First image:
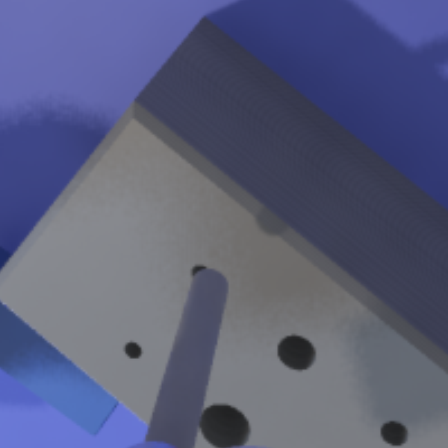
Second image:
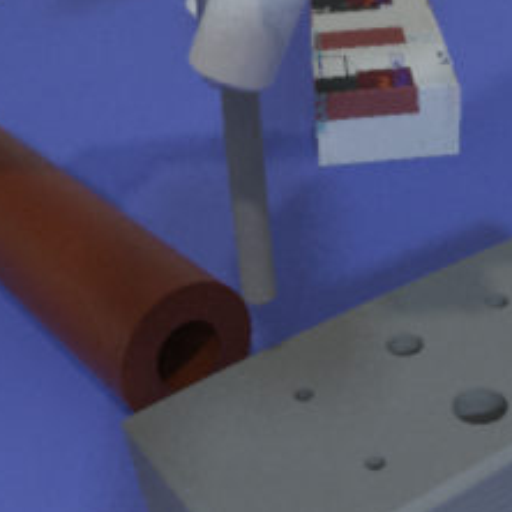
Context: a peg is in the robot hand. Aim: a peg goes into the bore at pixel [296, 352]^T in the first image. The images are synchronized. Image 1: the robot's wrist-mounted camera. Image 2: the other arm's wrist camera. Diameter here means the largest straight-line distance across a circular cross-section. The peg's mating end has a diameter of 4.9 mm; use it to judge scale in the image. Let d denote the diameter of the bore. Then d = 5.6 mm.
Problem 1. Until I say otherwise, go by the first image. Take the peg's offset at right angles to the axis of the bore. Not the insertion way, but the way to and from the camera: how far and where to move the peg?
14.9 mm farther from the camera
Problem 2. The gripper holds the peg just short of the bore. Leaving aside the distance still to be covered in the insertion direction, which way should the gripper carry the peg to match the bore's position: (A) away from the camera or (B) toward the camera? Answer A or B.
A
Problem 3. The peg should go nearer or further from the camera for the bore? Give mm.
Further, 14.9 mm.
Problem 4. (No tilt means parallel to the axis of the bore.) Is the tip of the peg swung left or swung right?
It's swung left.
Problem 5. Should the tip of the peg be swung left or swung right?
It should be swung right.
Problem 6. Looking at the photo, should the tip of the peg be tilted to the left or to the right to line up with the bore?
To the right.
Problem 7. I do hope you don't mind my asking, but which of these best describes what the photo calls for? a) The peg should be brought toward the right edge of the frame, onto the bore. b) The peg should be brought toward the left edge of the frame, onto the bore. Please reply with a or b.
a
